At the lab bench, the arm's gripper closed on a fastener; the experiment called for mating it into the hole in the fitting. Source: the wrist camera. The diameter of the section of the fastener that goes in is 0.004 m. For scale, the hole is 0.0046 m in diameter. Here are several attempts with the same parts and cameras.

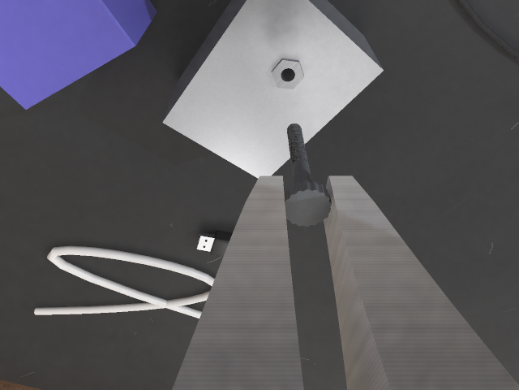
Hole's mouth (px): [287, 75]
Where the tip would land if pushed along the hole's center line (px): [287, 78]

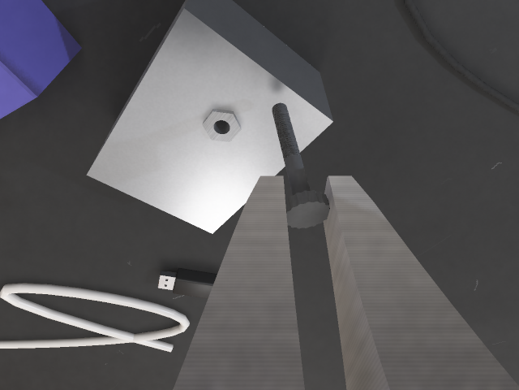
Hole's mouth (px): [221, 127]
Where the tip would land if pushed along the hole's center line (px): [278, 99]
